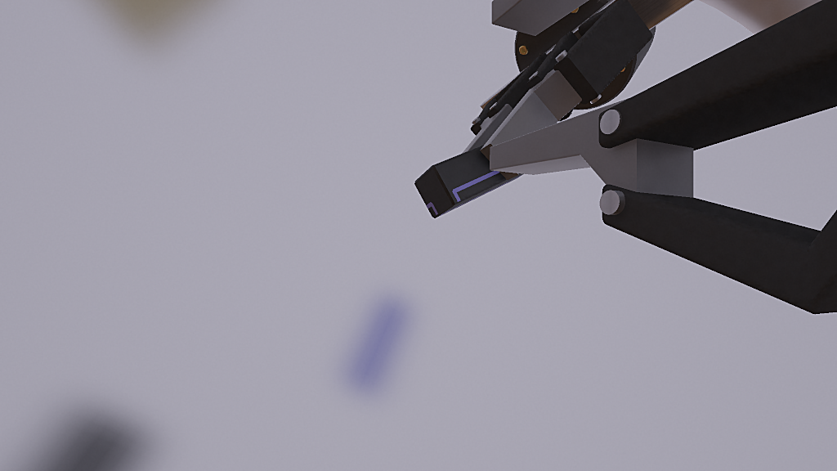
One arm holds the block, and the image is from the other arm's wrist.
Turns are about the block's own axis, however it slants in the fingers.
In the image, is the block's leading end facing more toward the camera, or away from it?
toward
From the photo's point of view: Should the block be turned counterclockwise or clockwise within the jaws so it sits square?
clockwise
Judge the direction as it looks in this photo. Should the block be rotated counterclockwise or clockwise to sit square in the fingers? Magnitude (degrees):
clockwise, 5 degrees
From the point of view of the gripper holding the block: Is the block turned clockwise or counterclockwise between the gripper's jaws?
clockwise
